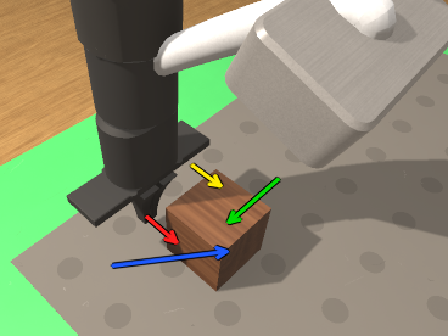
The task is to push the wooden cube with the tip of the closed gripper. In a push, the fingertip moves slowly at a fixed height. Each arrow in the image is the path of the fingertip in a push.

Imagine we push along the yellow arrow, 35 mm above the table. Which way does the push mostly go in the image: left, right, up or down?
right

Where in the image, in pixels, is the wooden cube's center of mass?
[216, 229]

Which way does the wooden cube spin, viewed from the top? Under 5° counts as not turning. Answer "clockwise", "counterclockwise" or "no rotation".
clockwise
